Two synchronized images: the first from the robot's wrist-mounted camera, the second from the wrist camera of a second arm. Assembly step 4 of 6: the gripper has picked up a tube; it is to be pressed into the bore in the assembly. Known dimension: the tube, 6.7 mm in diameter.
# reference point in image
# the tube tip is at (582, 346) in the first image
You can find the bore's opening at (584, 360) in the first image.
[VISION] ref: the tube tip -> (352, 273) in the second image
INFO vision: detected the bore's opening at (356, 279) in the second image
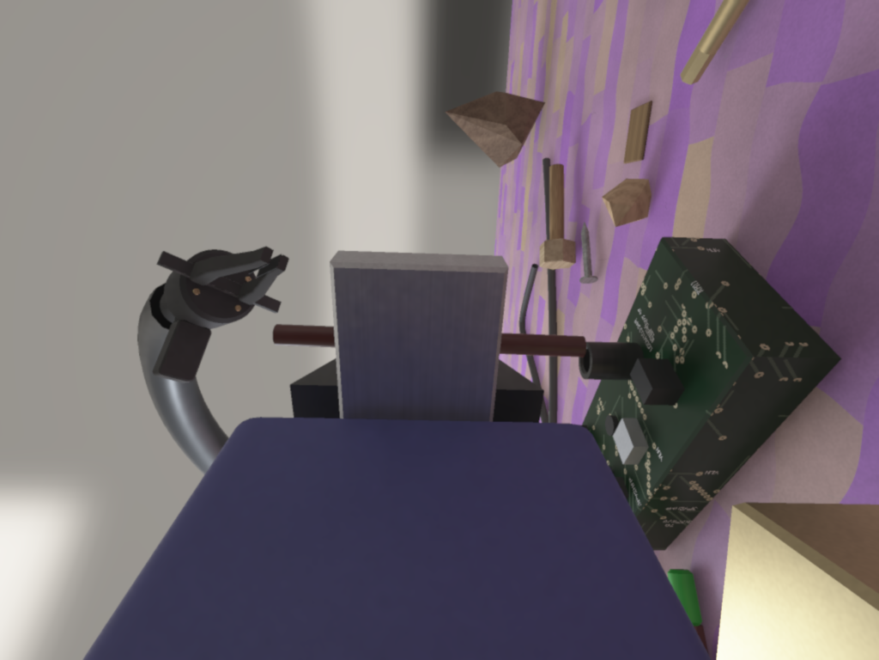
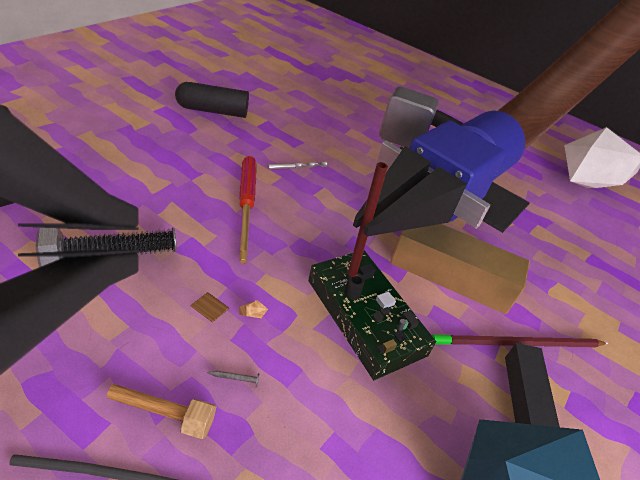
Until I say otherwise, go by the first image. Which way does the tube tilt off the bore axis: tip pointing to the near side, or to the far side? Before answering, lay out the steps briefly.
If it were straight, the tube would be seen about 70° from end-on
It's seen about 72° from end-on
Its rear end leans 72 - 70 = 2° to the far side, so its tip points to the near side
Answer: Near side

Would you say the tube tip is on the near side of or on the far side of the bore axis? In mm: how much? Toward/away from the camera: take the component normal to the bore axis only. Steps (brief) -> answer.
The first image: tip at (582, 346), bore at (584, 360)
The second image: tip at (352, 273), bore at (356, 279)
Let g be the gap along the axis, d the offset away from the first image's camera, and s the offset downward in the first image
s ≈ -4.3 mm
In the first image it looks 0.7 mm out along the axis: 0.94 g + 0.34 d + 0.01 s = 0.7
In the second image it looks 2.9 mm out along the axis: 0.69 g - 0.73 d - 0.01 s = 2.9
Solving: g = 1.6 mm, d = -2.4 mm
Answer: 2.4 mm to the near side

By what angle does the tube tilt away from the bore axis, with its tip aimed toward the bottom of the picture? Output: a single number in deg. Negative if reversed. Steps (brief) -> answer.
Tip at (582, 346)
50 mm back along its center line: (423, 340)
If it were straight, that would be at (423, 342)
The difference has a component of 2.2 px toward the top of the picture
At about 3.21 px/mm, that's 2.2 / 3.21 = 0.7 mm
Its rear end leans asin(0.7 / 50) = 1° that way, so its tip points toward the bottom of the picture
Answer: 1

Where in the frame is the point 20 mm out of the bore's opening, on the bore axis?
(522, 358)

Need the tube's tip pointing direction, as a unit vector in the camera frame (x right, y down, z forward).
[1.00, 0.04, -0.01]

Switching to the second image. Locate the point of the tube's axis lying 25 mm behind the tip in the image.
(358, 249)

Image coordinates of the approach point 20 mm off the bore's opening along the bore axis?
(362, 259)

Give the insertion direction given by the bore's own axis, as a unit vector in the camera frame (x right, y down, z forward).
[-0.16, 0.71, 0.68]

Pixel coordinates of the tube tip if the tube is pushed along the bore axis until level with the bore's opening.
(351, 274)

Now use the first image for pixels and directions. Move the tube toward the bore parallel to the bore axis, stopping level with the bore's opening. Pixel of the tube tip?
(587, 346)

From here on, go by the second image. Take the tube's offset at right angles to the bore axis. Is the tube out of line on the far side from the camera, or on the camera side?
On the far side from the camera, 2.4 mm.

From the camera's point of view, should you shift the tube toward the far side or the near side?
The near side

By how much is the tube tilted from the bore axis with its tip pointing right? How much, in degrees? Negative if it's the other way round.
1

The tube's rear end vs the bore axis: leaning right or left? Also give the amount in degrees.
1° left

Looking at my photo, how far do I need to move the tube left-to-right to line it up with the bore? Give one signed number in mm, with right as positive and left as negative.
+4.2 mm

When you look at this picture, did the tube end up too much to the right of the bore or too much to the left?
left
